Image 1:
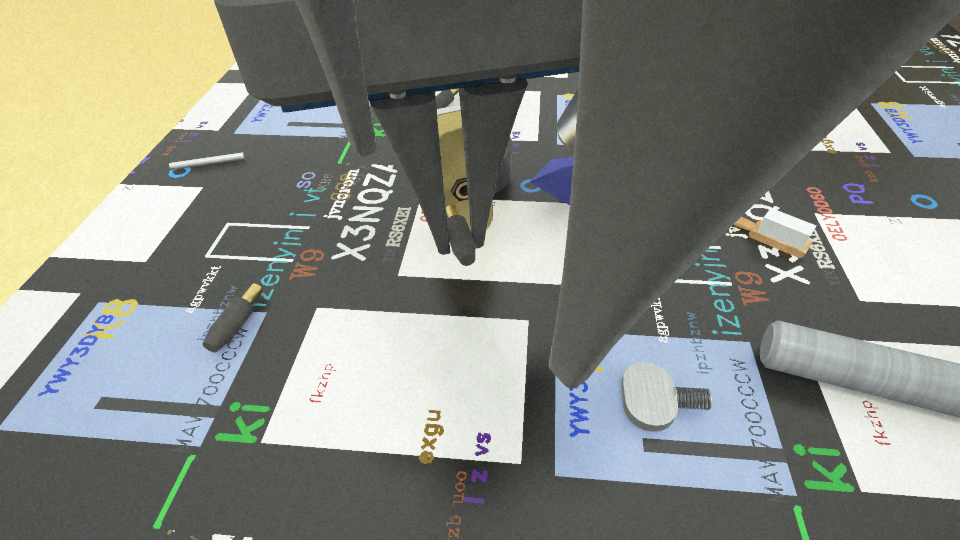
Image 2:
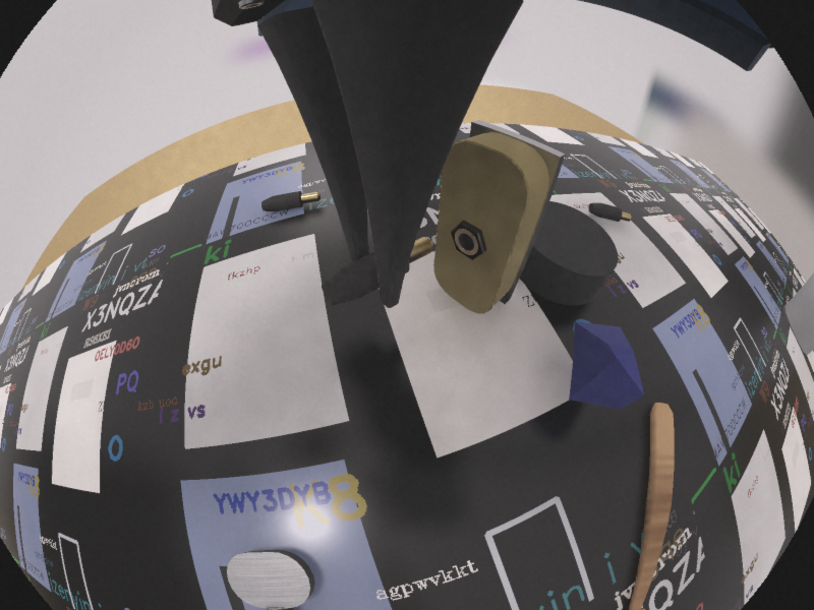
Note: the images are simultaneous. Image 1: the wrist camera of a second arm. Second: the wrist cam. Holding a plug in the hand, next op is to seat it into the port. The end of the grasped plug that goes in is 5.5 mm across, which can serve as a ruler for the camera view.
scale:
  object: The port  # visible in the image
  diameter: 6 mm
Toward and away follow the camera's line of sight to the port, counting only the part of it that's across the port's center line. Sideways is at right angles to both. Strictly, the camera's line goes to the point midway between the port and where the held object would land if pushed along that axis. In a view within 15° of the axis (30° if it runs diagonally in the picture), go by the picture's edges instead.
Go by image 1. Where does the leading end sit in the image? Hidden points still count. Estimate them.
[450, 208]
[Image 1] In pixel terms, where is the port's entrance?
[465, 190]
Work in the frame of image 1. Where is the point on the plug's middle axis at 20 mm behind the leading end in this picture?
[460, 236]
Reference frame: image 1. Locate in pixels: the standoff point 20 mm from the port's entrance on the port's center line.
[480, 216]
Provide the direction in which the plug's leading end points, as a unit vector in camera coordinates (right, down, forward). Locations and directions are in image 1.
[-0.24, -0.68, 0.70]
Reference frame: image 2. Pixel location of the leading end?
[428, 244]
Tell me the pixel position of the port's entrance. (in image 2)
[466, 242]
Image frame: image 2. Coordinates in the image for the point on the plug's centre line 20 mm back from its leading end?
[373, 271]
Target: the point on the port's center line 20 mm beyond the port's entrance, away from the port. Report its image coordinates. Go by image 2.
[420, 276]
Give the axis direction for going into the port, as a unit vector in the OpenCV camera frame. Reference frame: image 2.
[0.73, -0.56, 0.39]
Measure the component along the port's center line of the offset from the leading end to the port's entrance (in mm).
6.5 mm
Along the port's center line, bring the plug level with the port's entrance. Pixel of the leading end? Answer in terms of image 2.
[441, 235]
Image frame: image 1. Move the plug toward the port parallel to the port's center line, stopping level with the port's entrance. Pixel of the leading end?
[446, 200]
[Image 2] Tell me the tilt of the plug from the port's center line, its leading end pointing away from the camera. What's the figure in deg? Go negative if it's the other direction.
-2
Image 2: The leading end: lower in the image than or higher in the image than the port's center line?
Higher
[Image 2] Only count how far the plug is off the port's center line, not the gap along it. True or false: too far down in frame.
False
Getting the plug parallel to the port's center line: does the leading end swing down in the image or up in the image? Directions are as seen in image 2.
Up
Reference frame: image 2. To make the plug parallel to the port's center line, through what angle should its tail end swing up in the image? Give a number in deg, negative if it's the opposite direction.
-7
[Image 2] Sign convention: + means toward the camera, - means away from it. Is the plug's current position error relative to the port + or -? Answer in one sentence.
The error is -.
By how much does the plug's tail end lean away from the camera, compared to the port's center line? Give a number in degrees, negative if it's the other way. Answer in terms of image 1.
-4
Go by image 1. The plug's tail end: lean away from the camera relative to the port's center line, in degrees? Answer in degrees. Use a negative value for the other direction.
-4
